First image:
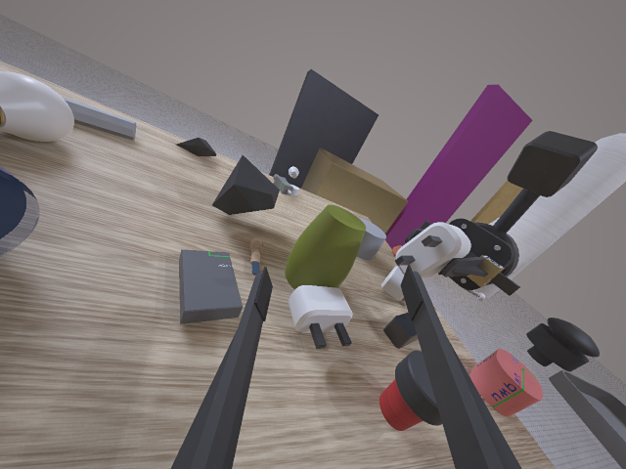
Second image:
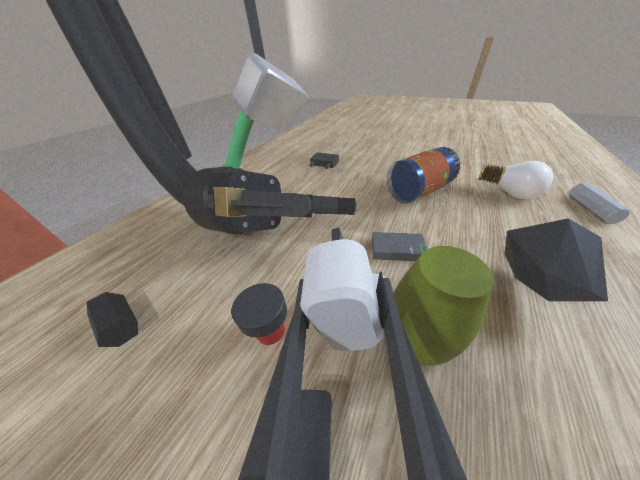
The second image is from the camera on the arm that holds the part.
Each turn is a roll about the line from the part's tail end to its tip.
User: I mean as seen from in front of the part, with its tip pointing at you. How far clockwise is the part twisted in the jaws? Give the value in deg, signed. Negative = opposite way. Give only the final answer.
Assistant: 14.6
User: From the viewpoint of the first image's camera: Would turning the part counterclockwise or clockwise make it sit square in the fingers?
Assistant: counterclockwise
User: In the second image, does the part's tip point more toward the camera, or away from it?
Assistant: away
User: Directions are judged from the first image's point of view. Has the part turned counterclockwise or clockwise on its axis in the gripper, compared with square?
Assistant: clockwise
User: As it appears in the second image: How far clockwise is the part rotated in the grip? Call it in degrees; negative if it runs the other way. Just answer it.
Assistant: -14.6
